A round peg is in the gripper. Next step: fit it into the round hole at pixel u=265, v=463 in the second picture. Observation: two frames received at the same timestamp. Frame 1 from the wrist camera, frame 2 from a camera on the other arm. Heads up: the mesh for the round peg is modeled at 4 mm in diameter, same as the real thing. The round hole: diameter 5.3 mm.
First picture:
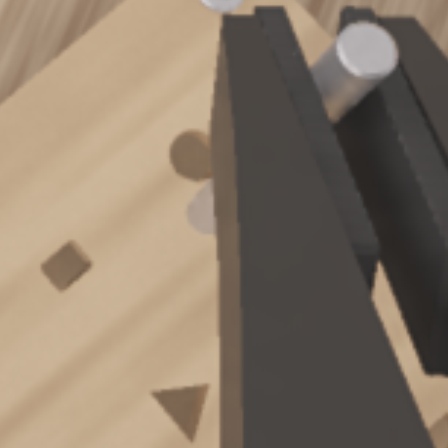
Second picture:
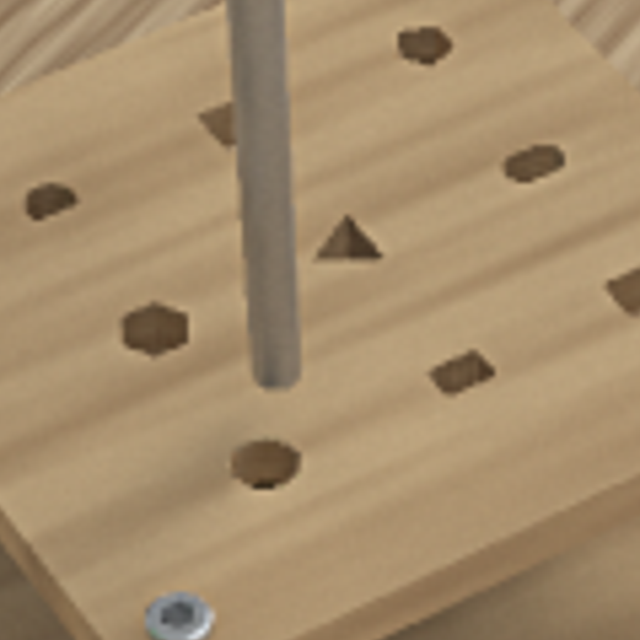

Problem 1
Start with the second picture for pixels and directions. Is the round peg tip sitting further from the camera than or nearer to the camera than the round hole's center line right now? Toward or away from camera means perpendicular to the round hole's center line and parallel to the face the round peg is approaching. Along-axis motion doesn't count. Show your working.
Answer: Tip at (276, 372), round hole at (265, 463)
Gap along the axis ≈ 3.7 mm
Pushed straight in, it lands at (278, 405)
Its miss has a component of 56.4 px further from the camera
Scale that way ≈ 9.26 px/mm
Offset = 56.4 / 9.26 = 6.1 mm
Final answer: further

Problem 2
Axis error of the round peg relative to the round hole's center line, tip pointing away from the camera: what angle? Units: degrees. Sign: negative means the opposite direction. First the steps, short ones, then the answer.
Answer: Tip at (276, 372)
30 mm back along its center line: (261, 116)
If it were straight, that would be at (259, 75)
The difference has a component of 38.0 px nearer to the camera
At about 9.48 px/mm, that's 38.0 / 9.48 = 4.0 mm
Its back end leans asin(4.0 / 30) = 8° that way, so its tip points further from the camera
Final answer: 8
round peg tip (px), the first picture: (206, 215)
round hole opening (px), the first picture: (195, 155)
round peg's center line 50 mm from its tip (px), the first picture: (311, 106)
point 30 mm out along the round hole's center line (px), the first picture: (261, 133)
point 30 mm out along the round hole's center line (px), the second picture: (247, 173)
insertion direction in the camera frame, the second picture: [-0.02, 0.57, 0.82]
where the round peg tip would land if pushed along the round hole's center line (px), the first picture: (198, 216)

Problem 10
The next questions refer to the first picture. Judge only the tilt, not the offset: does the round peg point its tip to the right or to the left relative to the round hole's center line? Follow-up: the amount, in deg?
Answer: right, 1°
